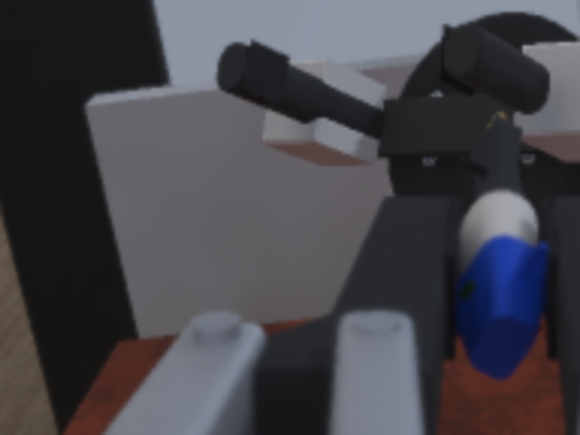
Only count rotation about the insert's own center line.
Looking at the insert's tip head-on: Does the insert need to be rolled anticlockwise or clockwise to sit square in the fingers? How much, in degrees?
32° clockwise

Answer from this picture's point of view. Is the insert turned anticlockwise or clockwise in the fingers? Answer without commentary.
Clockwise
